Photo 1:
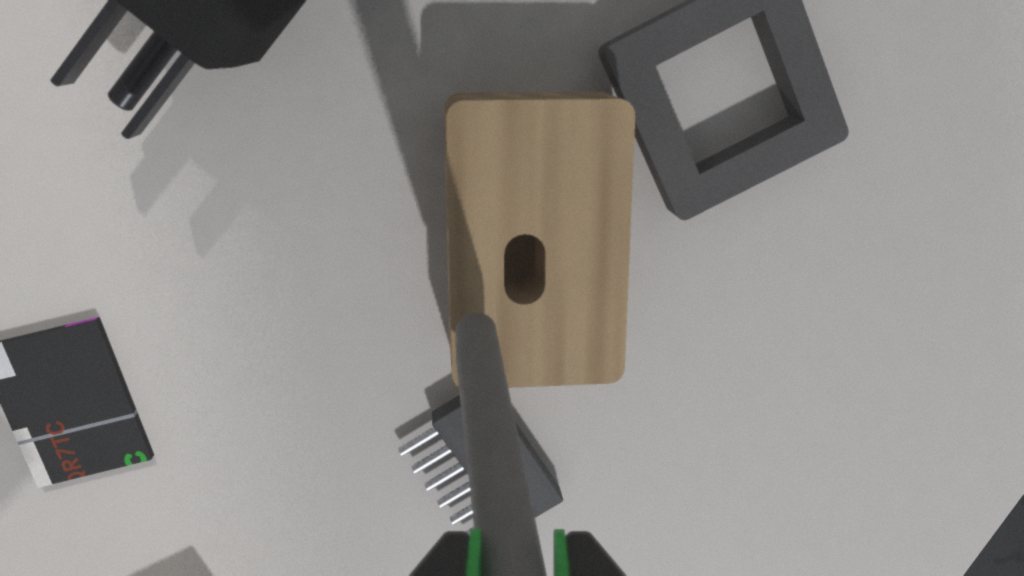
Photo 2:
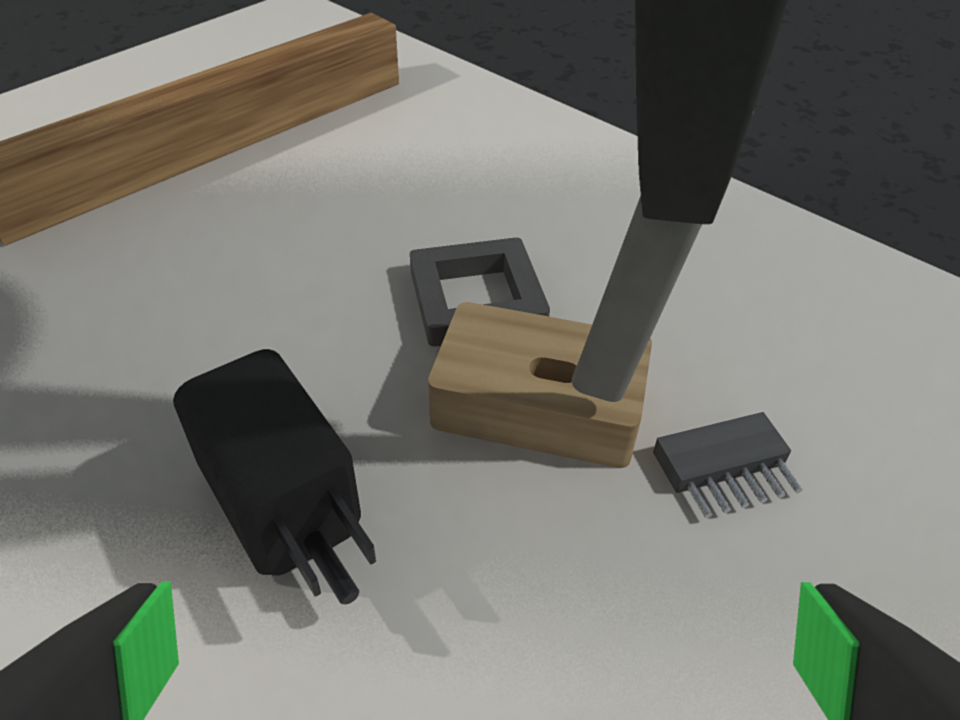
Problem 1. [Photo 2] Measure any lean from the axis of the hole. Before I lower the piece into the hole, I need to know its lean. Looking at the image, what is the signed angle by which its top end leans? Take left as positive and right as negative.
-8°

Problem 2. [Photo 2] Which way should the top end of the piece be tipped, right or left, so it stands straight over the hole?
It should be tipped left.

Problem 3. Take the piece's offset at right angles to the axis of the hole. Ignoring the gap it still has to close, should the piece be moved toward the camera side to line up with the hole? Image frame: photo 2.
No

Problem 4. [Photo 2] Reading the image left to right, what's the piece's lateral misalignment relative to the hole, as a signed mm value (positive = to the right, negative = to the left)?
+11.3 mm

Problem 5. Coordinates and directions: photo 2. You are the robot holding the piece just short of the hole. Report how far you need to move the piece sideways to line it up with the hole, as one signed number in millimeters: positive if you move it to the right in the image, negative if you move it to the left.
-11.3 mm

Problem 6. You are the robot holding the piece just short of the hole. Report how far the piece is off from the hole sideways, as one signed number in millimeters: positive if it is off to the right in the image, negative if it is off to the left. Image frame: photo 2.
+11.3 mm
